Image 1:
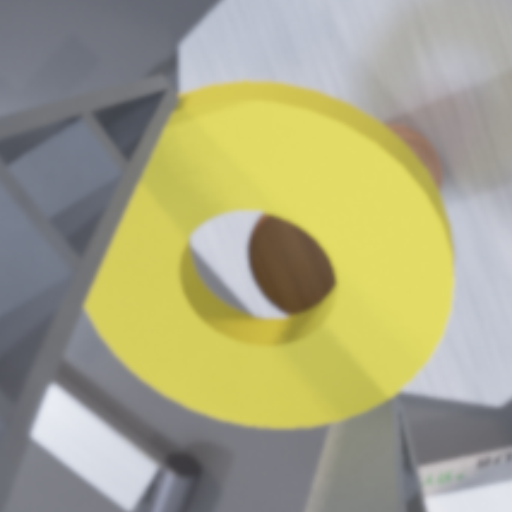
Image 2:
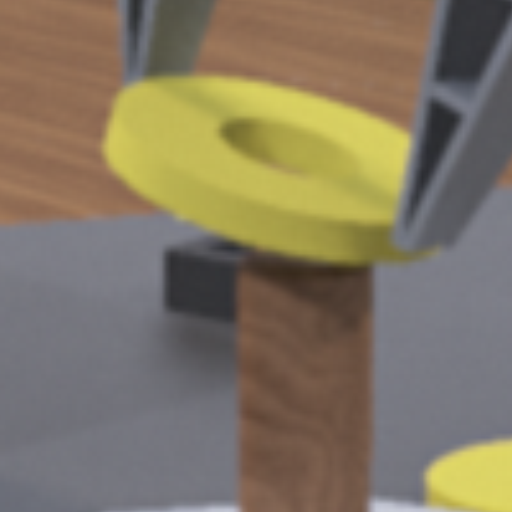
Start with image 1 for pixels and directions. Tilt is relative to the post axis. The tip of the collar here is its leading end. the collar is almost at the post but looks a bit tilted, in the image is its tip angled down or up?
its tip is angled up.

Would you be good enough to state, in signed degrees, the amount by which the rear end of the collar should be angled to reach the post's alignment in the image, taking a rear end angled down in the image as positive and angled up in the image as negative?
-12°

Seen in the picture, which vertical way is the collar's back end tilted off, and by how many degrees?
Down, 12°

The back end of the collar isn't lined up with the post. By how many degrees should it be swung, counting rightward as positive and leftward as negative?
-10°

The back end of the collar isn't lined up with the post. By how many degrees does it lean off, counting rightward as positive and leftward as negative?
+10°

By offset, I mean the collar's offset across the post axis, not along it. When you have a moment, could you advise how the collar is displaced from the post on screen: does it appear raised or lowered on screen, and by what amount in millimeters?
Raised, 4.1 mm

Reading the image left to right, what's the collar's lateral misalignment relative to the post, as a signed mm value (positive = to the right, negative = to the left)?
-2.1 mm
